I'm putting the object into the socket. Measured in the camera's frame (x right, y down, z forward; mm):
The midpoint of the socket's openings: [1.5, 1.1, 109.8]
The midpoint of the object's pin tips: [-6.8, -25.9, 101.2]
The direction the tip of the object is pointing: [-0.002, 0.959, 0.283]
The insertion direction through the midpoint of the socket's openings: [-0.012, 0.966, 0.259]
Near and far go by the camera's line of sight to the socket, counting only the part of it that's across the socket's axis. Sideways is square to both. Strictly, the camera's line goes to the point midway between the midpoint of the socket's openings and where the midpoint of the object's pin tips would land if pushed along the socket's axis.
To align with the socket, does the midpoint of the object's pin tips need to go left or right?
Right
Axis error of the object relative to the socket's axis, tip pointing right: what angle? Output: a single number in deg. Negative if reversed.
0.6
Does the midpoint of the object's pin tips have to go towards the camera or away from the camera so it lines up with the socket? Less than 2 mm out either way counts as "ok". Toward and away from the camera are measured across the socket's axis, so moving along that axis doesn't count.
ok
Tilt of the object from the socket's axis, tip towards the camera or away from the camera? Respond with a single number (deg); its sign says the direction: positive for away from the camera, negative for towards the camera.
1.4
